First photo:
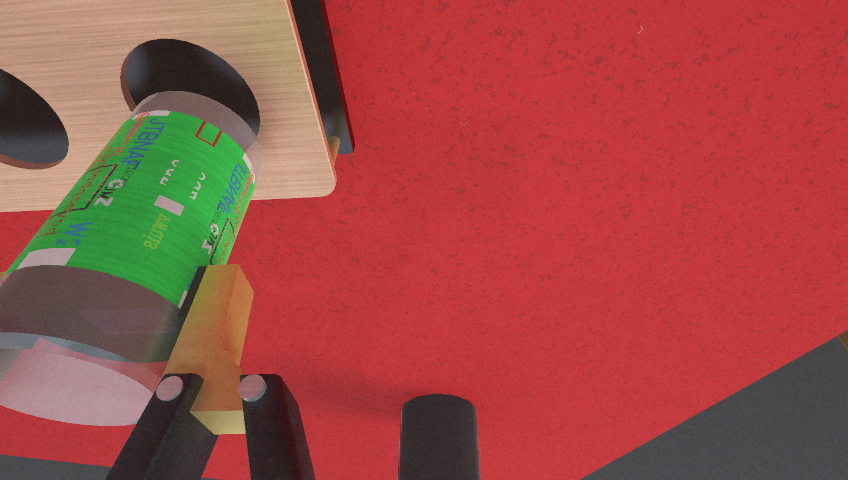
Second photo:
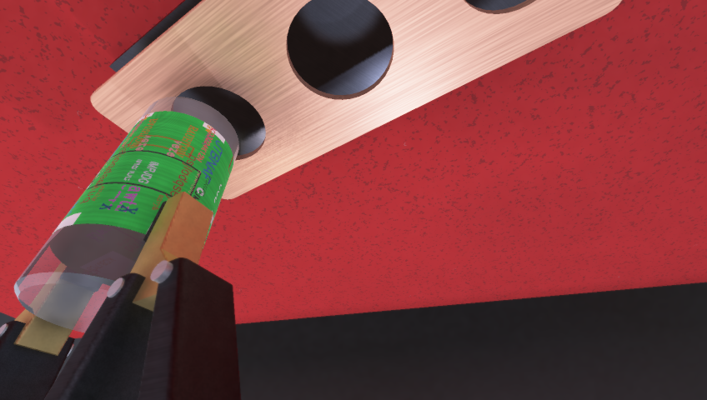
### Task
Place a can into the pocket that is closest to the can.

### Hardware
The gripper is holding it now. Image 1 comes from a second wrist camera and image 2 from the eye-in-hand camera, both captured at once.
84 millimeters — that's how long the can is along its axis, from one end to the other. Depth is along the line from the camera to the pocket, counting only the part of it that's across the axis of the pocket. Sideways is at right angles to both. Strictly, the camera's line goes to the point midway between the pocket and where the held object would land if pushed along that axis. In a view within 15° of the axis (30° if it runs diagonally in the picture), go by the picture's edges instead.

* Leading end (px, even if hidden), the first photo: [201, 143]
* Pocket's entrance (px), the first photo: [192, 105]
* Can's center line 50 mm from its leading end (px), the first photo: [135, 262]
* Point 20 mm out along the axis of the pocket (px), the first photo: [167, 139]
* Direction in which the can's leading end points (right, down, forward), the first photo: [0.00, -0.74, 0.67]
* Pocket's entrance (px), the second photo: [219, 127]
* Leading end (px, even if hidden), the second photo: [194, 133]
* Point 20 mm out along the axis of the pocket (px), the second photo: [209, 154]
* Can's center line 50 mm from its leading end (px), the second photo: [148, 220]
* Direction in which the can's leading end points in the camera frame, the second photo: [0.00, -0.74, 0.67]
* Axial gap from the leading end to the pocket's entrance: 11.0 mm
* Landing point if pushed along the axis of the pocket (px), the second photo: [201, 119]
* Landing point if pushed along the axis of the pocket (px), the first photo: [213, 125]
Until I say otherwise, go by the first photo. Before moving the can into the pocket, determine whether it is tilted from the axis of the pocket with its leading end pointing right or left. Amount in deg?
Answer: Left, 2.2°
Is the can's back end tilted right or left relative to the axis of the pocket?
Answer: Right
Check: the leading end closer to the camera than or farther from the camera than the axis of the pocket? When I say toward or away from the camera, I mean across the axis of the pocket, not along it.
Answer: Farther
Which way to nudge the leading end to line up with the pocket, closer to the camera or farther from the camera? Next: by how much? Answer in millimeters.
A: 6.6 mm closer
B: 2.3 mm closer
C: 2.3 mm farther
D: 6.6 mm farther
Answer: B
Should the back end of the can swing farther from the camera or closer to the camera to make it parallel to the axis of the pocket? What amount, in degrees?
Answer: Closer, 0.9°
